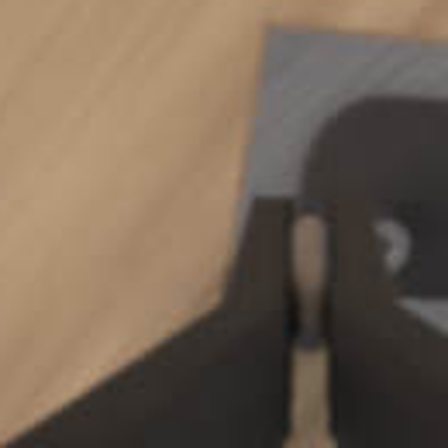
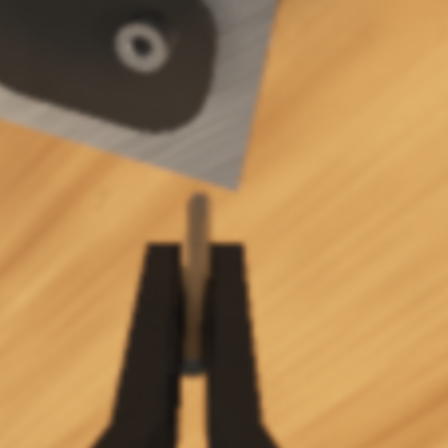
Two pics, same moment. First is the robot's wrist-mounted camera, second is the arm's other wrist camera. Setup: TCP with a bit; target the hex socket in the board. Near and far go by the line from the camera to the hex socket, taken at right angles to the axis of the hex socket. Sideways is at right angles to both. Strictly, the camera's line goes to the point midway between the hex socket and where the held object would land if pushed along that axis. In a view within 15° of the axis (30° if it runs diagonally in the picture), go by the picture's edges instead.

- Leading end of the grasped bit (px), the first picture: (310, 228)
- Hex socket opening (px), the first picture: (381, 249)
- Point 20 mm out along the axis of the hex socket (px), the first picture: (427, 309)
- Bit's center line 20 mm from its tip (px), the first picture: (310, 292)
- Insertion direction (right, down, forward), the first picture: [-0.27, -0.33, 0.91]
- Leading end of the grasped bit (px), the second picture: (200, 199)
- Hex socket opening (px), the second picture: (140, 47)
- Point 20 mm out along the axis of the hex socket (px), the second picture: (94, 112)
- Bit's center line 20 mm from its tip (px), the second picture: (195, 295)
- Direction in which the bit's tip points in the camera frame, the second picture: [0.00, -0.49, 0.87]
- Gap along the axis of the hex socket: 19.2 mm
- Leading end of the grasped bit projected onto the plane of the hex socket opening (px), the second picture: (234, 130)
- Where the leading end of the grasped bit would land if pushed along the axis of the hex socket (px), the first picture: (272, 174)
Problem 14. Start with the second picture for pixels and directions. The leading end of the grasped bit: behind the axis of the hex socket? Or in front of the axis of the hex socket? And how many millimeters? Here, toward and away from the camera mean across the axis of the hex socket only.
4.3 mm behind
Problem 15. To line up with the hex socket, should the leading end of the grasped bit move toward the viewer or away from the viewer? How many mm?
4.3 mm toward
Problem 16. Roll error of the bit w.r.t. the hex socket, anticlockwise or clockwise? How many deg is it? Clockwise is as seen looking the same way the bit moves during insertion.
Can't tell exactly from this view: probably between 8° clockwise and 26° anticlockwise. I'd look again from closer, or from another side.
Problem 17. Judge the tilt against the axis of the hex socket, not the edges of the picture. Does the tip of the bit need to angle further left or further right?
Further right
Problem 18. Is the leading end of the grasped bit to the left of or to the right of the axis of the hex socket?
Right
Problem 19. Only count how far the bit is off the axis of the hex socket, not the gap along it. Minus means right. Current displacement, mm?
-20.0 mm
